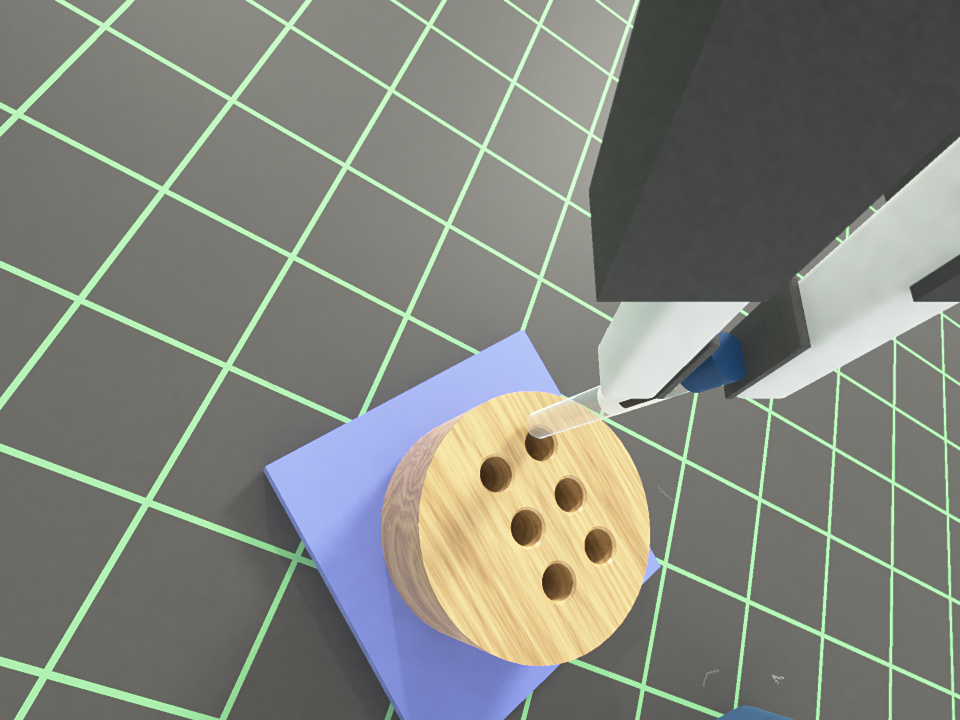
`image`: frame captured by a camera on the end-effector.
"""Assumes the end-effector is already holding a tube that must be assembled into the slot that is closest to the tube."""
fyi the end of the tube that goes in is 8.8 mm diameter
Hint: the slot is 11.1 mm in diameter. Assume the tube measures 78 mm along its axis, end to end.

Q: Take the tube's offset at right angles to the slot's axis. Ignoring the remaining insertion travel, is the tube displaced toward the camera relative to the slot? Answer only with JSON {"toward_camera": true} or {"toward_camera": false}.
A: {"toward_camera": true}
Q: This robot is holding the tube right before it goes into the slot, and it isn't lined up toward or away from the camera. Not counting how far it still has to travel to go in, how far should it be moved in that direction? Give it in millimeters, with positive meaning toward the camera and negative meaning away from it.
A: -1 mm
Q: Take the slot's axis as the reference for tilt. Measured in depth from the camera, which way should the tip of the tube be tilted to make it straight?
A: Away from the camera
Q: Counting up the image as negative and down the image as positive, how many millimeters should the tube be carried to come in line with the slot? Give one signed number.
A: +6 mm
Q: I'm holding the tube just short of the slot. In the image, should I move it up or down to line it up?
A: down
